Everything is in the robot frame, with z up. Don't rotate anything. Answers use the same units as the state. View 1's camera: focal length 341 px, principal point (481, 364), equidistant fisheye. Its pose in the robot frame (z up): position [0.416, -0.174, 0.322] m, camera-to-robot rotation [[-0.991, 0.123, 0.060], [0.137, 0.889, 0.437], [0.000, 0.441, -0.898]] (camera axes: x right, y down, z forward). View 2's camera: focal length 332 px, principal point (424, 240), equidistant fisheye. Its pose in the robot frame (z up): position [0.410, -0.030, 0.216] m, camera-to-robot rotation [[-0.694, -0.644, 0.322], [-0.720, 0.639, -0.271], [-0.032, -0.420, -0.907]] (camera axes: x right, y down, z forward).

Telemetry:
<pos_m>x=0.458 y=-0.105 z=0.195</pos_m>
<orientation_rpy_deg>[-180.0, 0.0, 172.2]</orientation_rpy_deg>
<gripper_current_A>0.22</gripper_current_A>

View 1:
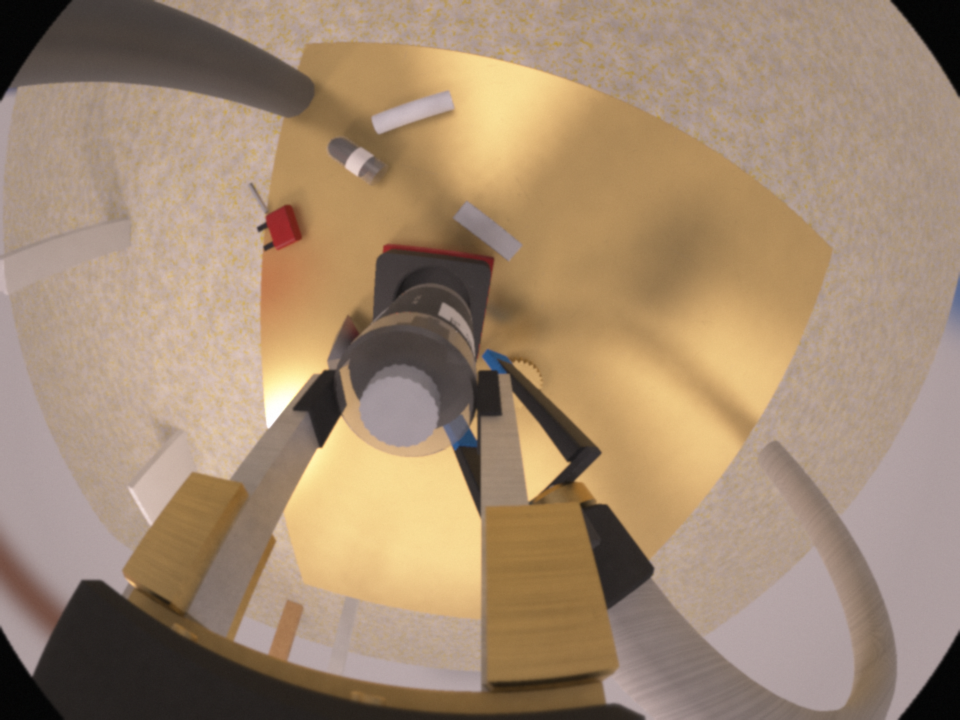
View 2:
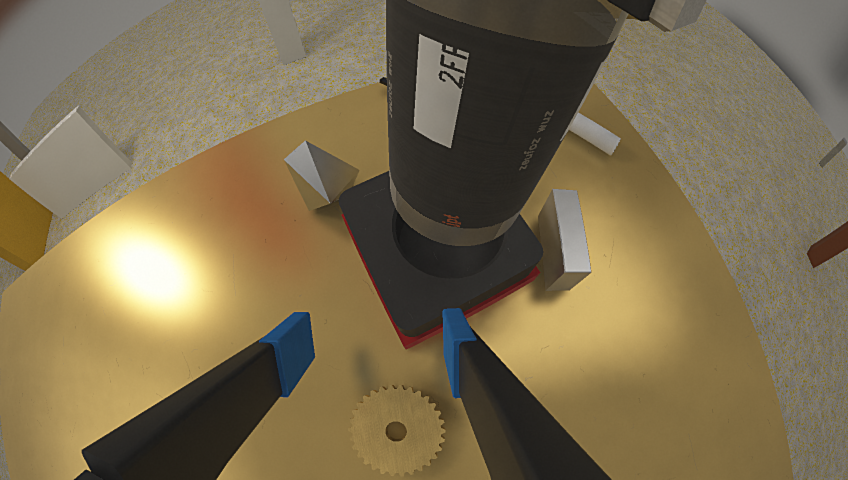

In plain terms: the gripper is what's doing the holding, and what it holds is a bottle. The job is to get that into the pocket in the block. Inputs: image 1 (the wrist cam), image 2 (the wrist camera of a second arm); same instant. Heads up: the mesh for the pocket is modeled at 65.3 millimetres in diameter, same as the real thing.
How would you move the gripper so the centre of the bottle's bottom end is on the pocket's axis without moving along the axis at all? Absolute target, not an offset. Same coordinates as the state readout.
x=0.462 y=-0.108 z=0.195
